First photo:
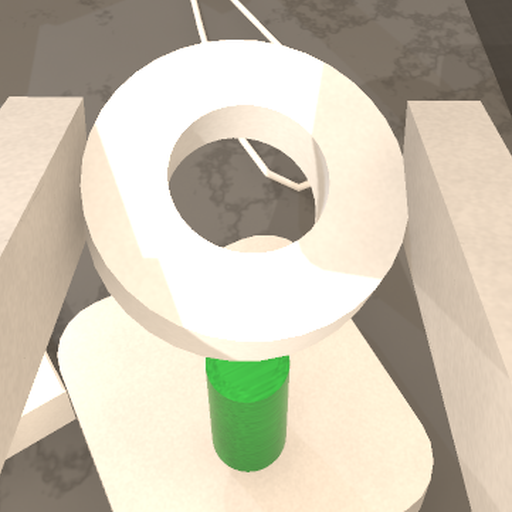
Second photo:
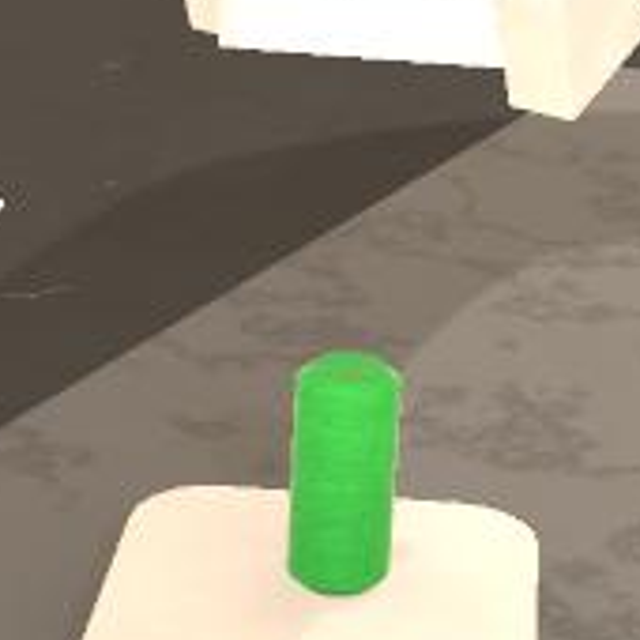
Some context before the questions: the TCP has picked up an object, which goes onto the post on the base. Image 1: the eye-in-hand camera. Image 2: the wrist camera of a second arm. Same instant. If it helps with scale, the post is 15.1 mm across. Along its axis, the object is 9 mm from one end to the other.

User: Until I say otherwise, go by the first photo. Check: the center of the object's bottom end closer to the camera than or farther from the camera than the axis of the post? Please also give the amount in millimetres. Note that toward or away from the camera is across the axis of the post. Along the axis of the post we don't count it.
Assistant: Closer, 1.7 mm
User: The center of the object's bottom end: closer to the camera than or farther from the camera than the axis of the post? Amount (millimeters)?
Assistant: Closer, 1.7 mm
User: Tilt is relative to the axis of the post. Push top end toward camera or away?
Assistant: away
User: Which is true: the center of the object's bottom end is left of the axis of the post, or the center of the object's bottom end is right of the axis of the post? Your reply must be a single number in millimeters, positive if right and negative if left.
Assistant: -0.4
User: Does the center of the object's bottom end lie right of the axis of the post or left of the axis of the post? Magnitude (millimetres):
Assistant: Left, 0.4 mm
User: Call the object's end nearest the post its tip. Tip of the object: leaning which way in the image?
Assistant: Left
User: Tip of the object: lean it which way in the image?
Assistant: Right
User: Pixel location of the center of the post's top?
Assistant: (247, 356)
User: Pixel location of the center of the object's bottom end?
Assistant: (241, 205)
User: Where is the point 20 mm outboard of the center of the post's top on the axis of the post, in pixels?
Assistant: (246, 294)
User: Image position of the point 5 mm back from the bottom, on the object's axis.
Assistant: (245, 189)
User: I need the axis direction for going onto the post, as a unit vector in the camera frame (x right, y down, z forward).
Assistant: [-0.02, 0.72, 0.70]
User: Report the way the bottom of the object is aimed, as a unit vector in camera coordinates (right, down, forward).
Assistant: [-0.16, 0.52, 0.84]
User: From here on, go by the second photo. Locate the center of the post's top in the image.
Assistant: (349, 367)
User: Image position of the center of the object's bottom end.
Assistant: (376, 58)
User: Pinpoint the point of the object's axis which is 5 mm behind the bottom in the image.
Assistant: (378, 21)
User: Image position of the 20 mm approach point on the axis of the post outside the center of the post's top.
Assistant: (357, 236)
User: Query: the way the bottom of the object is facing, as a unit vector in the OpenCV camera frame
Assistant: [-0.07, 0.99, 0.08]
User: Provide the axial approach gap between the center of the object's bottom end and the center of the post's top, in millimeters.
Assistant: 45.5 mm
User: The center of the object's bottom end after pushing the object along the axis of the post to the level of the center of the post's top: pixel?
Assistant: (358, 364)
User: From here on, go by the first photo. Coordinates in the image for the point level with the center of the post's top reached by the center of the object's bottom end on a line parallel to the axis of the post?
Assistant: (245, 365)
